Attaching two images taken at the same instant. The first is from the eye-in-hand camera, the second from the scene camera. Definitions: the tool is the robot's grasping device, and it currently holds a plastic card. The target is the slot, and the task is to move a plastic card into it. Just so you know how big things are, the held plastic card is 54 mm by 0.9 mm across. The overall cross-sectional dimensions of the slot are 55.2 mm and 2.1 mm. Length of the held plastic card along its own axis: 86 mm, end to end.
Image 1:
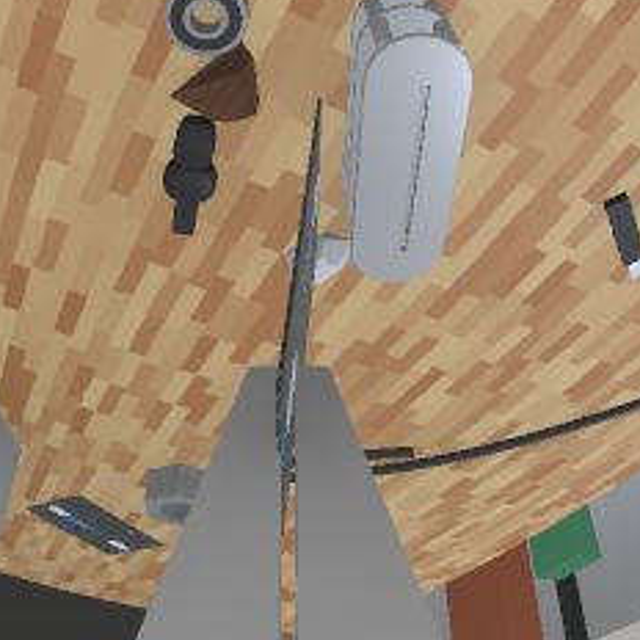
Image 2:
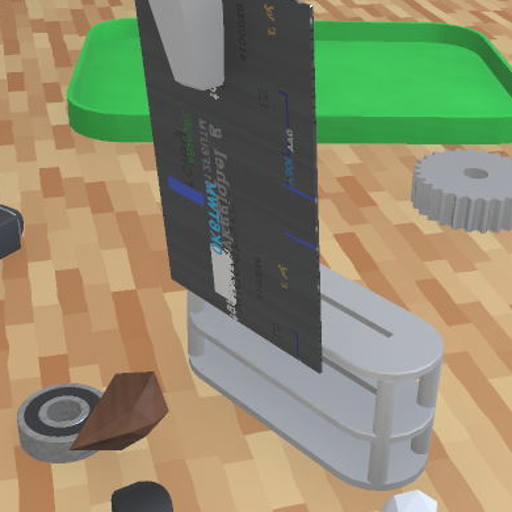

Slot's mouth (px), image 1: (414, 175)
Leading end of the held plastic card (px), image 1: (317, 185)
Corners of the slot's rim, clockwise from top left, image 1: (421, 86), (430, 86), (406, 249), (399, 249)
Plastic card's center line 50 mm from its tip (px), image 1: (299, 326)
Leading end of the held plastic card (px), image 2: (241, 322)
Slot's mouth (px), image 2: (311, 290)
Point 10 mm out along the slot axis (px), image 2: (313, 257)
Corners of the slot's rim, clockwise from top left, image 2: (239, 252), (244, 249), (393, 334), (387, 337)
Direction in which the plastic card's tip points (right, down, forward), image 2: [0.04, 0.83, 0.55]
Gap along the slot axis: 2.4 mm
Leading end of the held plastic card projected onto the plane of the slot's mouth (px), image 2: (241, 331)
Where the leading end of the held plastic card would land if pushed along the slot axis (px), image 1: (316, 180)

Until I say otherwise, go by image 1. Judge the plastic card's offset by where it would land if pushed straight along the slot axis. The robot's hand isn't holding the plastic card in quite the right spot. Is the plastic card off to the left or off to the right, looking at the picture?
It's off to the left.

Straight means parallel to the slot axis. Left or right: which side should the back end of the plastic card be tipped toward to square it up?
Right

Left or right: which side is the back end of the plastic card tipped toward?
Left

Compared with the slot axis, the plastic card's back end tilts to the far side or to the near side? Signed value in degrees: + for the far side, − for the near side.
-1
